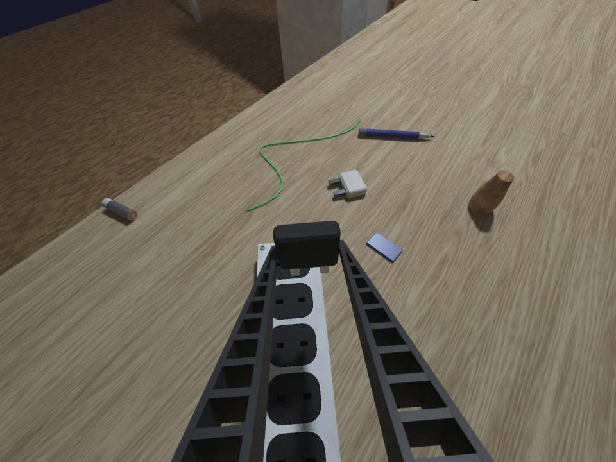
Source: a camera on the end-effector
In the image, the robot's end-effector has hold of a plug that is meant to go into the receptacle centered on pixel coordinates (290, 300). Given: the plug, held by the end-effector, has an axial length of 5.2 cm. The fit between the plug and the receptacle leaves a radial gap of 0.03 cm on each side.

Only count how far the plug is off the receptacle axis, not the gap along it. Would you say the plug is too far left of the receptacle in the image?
No

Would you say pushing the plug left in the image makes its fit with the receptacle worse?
No

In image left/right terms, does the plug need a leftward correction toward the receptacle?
Yes

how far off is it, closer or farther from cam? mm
closer, 5 mm

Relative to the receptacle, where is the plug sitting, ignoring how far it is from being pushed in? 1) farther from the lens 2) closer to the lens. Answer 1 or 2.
2

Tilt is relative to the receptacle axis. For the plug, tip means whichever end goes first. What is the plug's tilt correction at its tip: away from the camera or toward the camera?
The tip needs 5° away from the camera.

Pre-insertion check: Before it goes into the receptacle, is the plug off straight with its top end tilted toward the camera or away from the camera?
Its top end is tilted 5° away from the camera.

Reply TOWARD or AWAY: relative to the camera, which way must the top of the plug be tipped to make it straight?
TOWARD
